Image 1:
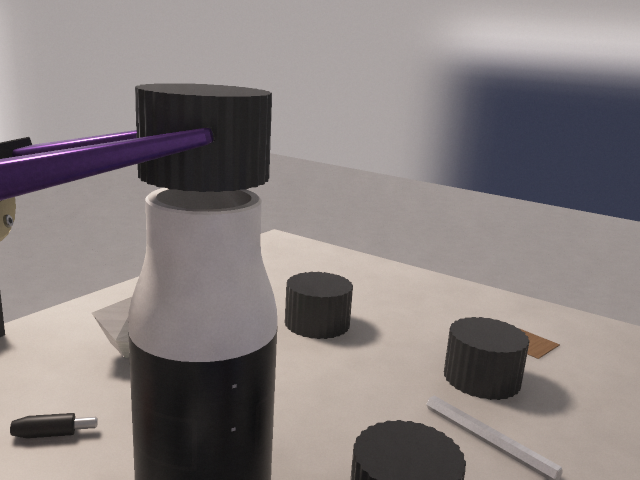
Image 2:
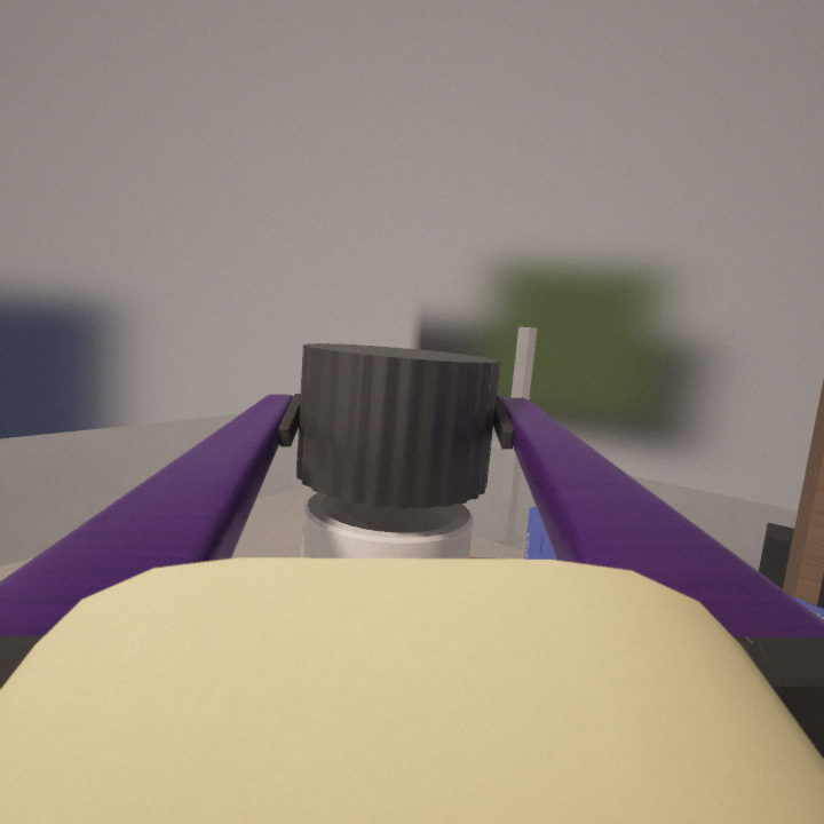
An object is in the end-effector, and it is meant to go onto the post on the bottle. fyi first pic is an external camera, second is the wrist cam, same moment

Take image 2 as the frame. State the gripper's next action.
It's lined up and straight, so slide it straight on.
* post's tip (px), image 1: [204, 196]
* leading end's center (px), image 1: [204, 176]
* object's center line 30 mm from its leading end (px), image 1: [204, 90]
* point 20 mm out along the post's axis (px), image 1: [204, 141]
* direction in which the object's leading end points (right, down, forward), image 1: [-0.06, 0.95, 0.31]
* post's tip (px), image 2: [389, 506]
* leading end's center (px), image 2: [392, 476]
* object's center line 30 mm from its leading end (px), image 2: [402, 353]
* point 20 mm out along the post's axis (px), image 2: [395, 426]
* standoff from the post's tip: 8 mm
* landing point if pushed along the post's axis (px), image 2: [389, 506]
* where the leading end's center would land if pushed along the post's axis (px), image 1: [204, 196]
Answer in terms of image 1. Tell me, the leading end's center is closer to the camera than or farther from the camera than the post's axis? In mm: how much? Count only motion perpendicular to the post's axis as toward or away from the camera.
0 mm
